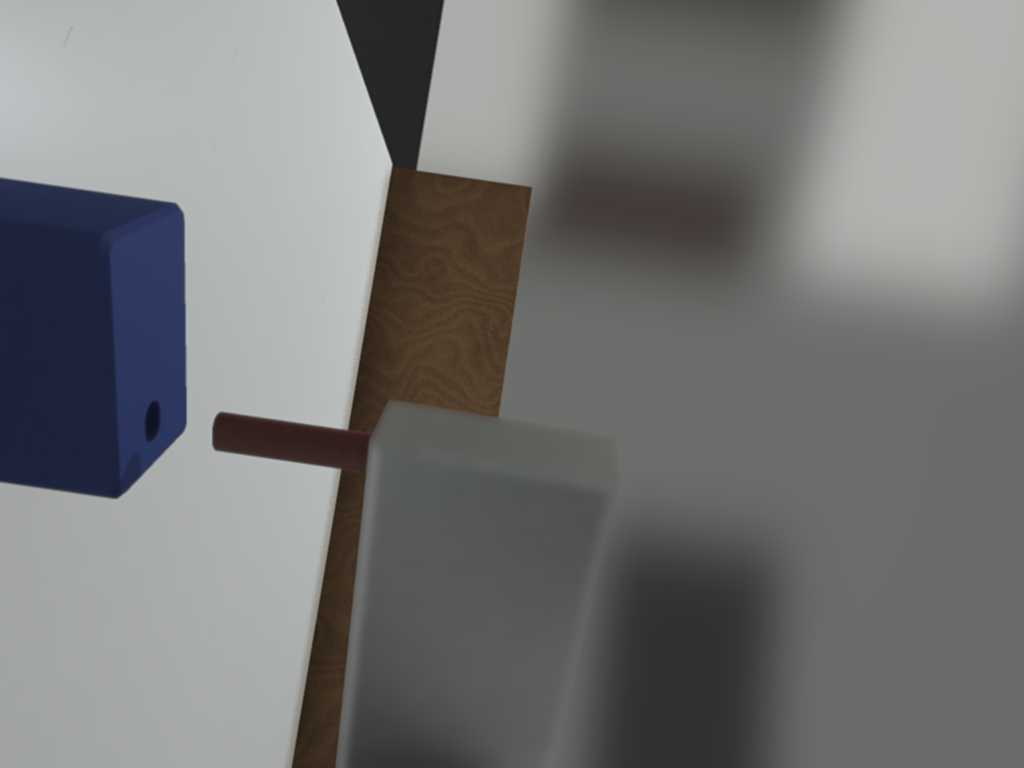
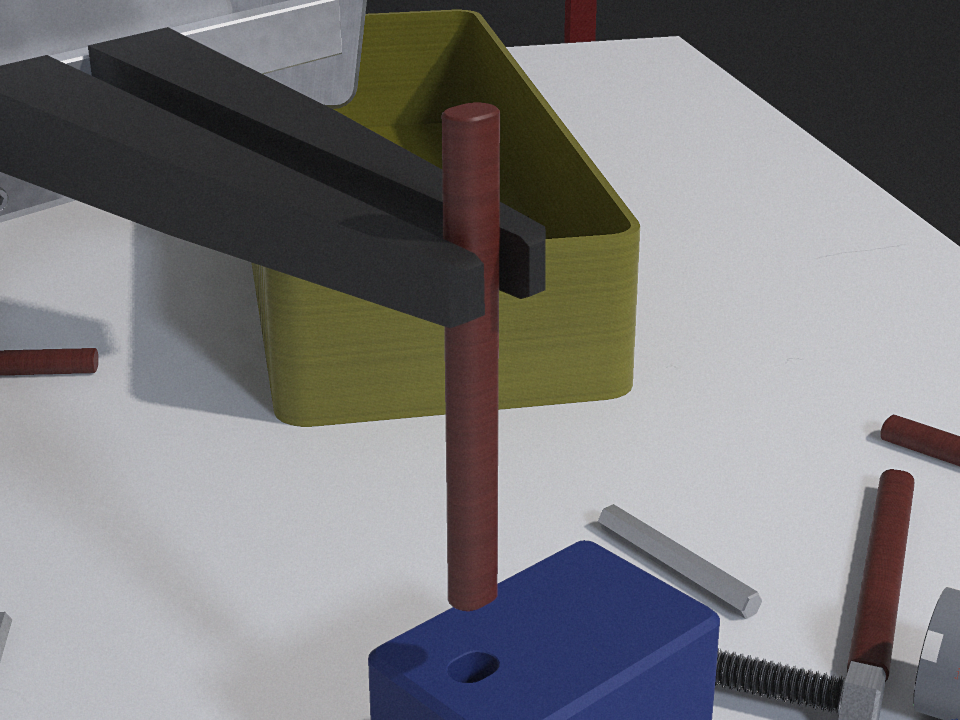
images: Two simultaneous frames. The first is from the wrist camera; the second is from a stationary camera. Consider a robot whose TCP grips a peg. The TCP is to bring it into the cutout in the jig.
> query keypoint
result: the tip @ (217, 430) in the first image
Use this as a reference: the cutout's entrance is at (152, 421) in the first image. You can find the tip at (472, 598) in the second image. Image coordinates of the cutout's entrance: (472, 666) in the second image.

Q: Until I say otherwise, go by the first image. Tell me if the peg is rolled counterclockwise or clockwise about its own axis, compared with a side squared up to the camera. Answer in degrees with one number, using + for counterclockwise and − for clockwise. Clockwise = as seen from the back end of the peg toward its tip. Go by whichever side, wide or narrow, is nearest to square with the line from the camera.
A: 28
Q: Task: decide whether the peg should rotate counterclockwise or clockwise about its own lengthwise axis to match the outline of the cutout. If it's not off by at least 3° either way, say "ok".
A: ok
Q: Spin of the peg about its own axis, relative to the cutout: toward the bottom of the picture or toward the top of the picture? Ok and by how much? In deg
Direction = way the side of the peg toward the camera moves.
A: 0°
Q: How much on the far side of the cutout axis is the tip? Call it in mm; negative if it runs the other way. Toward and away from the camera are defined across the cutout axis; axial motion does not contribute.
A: -0.1
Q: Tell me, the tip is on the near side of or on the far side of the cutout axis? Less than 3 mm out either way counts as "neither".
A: neither
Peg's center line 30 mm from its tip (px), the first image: (359, 451)
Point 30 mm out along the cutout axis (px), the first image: (294, 442)
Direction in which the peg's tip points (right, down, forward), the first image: [-0.99, -0.14, 0.01]
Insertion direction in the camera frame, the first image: [-0.99, -0.14, 0.01]
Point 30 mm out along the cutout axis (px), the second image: (472, 511)
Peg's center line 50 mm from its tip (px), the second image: (471, 317)
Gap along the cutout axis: 13.6 mm
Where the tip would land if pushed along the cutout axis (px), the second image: (473, 666)
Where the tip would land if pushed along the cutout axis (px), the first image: (152, 421)
